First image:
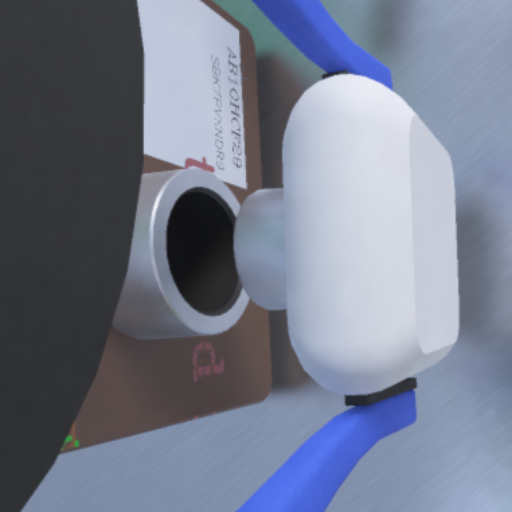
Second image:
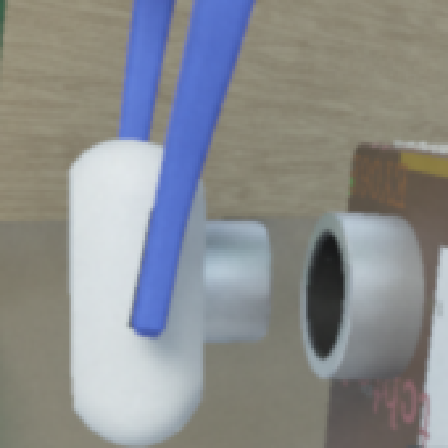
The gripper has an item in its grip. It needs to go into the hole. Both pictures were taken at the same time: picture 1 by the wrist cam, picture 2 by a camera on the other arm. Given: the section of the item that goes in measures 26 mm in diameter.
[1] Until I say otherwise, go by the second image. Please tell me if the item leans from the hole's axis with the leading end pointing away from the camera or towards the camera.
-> towards
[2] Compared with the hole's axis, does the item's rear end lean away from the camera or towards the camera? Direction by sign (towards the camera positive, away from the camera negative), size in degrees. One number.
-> -3
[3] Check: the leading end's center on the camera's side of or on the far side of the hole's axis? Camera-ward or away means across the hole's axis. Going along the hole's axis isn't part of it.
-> far side
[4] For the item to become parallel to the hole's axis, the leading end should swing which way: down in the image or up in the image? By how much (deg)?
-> down, 3°
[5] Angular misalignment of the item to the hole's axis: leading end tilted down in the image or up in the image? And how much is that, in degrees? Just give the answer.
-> up, 3°
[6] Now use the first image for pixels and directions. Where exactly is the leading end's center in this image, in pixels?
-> [263, 250]
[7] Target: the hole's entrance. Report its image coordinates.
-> [210, 251]
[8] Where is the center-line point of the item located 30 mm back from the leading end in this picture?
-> [398, 243]
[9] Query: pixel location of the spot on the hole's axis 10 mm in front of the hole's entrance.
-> [251, 247]
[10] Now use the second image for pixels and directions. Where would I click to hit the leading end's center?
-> [260, 281]
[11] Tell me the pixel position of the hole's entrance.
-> [324, 295]
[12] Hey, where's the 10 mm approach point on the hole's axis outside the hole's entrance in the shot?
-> [280, 293]
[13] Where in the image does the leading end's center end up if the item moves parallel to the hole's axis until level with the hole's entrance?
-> [323, 284]
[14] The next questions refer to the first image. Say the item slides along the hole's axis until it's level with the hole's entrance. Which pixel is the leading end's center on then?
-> [203, 255]
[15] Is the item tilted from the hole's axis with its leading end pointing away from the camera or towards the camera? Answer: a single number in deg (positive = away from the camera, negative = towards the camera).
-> -3
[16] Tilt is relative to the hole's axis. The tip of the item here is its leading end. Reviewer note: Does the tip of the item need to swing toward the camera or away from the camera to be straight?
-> The tip needs to swing 3° away from the camera.
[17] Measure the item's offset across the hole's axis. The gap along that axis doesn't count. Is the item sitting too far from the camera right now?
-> No
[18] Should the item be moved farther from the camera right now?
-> Yes
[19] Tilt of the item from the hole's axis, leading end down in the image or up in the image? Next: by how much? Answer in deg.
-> up, 2°
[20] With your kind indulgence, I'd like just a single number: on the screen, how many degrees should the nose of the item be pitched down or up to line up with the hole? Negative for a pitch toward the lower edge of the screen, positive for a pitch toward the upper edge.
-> -2°
